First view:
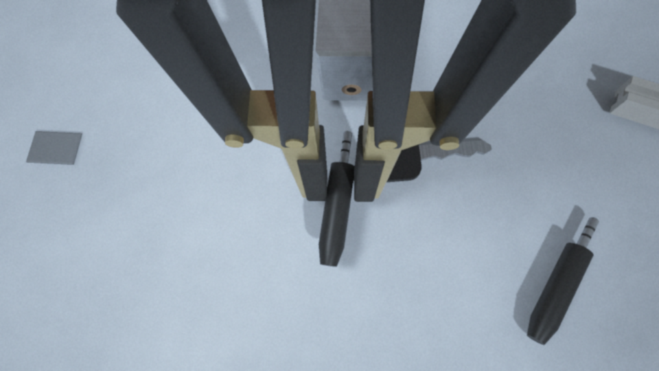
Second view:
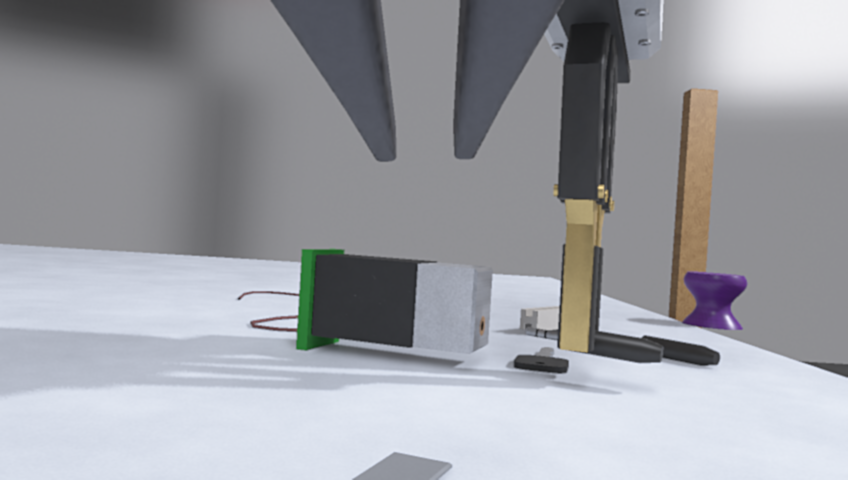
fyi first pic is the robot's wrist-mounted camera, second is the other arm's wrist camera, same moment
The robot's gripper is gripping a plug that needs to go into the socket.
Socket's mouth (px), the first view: [351, 89]
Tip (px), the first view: [348, 131]
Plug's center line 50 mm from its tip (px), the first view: [329, 260]
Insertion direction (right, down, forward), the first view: [0.05, -0.95, 0.30]
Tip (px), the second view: [526, 330]
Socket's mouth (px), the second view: [482, 325]
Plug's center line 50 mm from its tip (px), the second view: [656, 353]
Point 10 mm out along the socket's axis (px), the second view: [506, 328]
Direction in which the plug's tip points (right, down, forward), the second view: [-0.89, -0.11, 0.45]
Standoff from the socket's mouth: 18.6 mm
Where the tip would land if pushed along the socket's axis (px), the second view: [481, 325]
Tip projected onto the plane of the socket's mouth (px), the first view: [349, 89]
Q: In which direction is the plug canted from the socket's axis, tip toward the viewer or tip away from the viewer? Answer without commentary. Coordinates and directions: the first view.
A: Toward
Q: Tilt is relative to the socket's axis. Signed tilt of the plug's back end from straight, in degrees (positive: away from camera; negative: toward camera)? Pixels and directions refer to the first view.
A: +3°
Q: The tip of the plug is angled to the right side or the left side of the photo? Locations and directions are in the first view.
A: It is angled to the right side.
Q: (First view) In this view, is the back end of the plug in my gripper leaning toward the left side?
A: Yes
